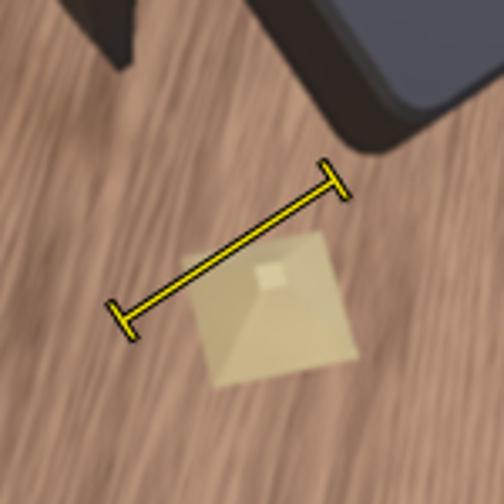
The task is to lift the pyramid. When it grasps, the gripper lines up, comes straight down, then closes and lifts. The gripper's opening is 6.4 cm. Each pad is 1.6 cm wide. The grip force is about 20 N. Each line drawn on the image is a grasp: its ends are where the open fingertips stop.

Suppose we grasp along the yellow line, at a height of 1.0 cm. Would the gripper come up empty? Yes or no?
Yes
